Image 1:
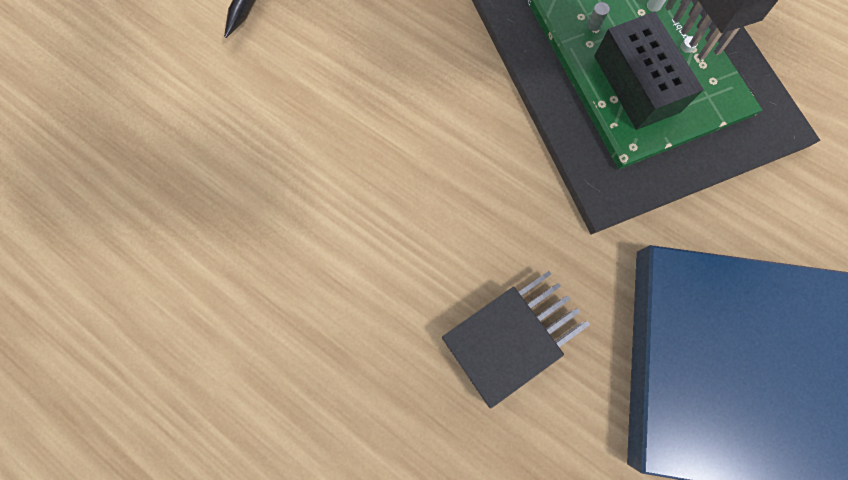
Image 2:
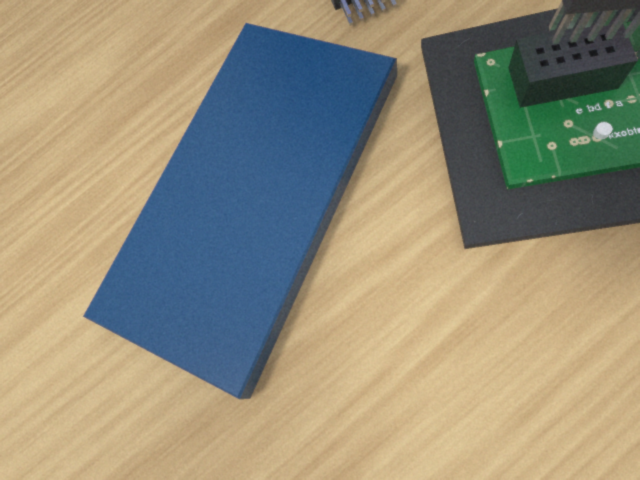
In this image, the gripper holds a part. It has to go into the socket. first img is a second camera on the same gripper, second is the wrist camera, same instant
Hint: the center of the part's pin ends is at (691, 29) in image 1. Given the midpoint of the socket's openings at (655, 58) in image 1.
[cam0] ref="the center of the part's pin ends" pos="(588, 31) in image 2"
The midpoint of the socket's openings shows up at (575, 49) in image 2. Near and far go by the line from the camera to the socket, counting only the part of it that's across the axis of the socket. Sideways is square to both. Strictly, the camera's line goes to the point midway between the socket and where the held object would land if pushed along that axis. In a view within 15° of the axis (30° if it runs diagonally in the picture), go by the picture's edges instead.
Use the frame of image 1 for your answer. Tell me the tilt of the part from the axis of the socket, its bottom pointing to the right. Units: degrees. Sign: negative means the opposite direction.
6
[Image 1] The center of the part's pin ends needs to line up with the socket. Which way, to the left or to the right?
left
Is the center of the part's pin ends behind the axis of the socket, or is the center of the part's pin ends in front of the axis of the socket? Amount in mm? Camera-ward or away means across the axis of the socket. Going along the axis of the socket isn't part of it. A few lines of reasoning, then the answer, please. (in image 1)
Image 1: bottom at (691, 29), socket at (655, 58)
Image 2: bottom at (588, 31), socket at (575, 49)
Let g be the gap along the axis, d the offset away from image 1's camera, and s the offset to the right in image 1
s ≈ 2.5 mm
In image 1 it looks 7.8 mm out along the axis: 0.66 g + 0.75 d - 0.01 s = 7.8
In image 2 it looks 3.7 mm out along the axis: 0.66 g - 0.32 d - 0.68 s = 3.7
Solving: g = 9.3 mm, d = 2.3 mm
Answer: behind, 2.3 mm
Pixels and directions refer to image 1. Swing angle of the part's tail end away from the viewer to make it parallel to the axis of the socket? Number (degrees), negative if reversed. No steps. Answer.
-3
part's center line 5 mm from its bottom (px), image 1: (703, 10)
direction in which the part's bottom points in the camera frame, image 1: [0.09, 0.33, 0.94]
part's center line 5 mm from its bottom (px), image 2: (600, 12)
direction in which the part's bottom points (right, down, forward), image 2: [0.09, 0.33, 0.94]
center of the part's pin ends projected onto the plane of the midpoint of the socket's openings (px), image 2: (573, 61)
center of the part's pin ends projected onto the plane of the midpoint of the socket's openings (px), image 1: (669, 57)
